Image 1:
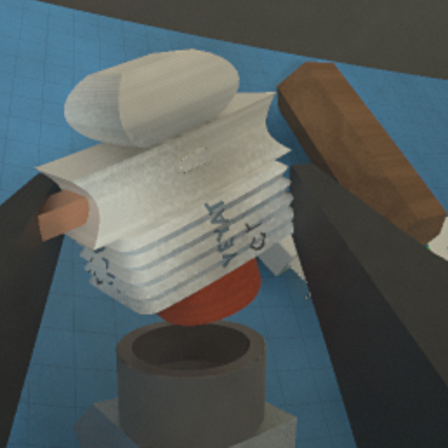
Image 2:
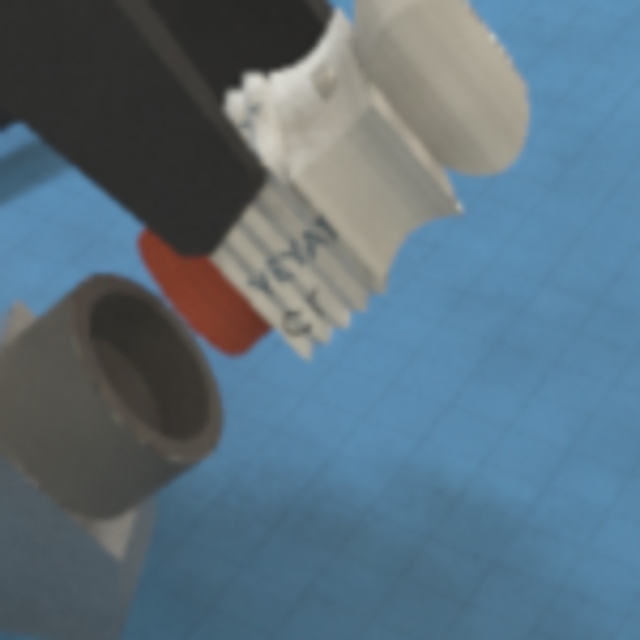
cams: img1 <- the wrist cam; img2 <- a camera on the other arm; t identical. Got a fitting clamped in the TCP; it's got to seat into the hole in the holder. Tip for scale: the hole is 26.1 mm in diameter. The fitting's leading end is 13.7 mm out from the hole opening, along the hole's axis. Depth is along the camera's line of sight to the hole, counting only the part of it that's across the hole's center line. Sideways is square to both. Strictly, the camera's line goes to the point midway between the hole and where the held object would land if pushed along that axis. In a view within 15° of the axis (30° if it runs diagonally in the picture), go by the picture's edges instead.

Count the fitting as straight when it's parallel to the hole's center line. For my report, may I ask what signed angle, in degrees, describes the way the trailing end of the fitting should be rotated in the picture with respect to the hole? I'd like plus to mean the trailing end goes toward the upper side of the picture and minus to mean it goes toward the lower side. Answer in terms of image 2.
-5°
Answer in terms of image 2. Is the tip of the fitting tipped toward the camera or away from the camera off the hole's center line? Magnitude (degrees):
Toward, 15°
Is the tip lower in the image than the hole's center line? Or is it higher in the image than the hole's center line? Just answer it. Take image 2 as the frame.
Higher
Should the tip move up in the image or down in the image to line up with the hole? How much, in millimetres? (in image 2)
Down, 4.6 mm
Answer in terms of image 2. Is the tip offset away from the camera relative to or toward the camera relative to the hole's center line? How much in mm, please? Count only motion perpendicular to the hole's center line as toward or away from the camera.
Toward, 2.7 mm
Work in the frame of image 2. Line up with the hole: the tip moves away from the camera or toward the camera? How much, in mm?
Away, 2.7 mm
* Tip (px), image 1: [208, 296]
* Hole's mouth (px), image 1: [191, 344]
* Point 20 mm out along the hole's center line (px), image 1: [189, 265]
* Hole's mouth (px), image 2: [151, 365]
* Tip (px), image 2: [188, 297]
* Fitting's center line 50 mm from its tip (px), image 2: [460, 45]
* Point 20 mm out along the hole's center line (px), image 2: [244, 294]
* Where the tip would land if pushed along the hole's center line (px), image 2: [126, 346]
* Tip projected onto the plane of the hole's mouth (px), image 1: [208, 351]
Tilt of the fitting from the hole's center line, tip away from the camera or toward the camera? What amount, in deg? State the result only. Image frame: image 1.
Away, 9°
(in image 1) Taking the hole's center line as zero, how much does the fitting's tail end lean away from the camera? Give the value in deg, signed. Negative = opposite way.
-9
